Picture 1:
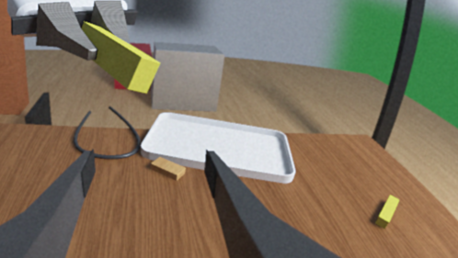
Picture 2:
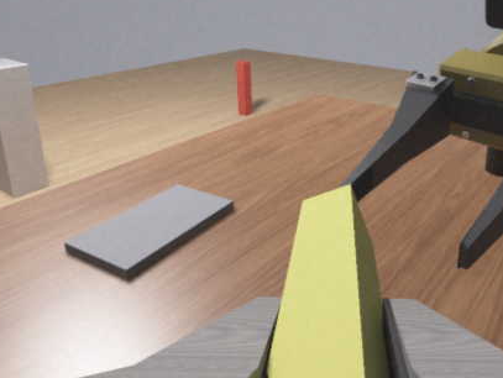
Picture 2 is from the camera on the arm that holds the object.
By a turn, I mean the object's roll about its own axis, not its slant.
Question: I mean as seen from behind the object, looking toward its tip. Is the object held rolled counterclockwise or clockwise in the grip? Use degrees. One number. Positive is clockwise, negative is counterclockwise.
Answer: -21
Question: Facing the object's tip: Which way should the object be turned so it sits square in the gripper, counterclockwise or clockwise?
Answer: Counterclockwise
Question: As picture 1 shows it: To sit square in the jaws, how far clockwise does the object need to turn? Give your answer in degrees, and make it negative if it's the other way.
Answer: -21
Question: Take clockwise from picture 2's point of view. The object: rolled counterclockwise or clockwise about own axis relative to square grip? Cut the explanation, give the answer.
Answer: Counterclockwise
